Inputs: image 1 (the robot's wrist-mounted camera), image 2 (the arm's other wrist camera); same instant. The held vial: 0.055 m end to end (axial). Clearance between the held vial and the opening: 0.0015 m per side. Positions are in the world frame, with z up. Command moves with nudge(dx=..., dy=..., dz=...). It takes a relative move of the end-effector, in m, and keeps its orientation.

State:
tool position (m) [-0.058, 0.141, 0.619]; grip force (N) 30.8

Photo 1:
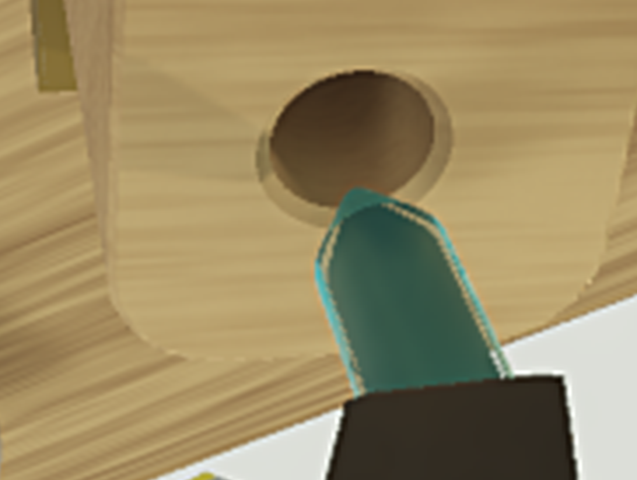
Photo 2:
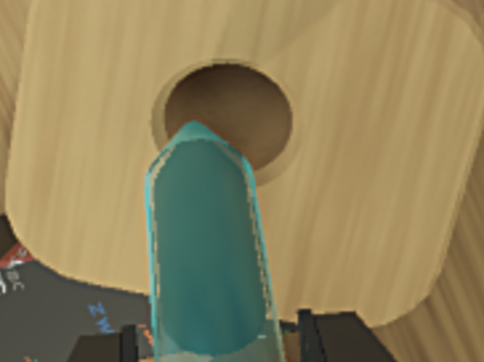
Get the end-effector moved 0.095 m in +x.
nudge(dx=0.095, dy=0.000, dz=0.000)
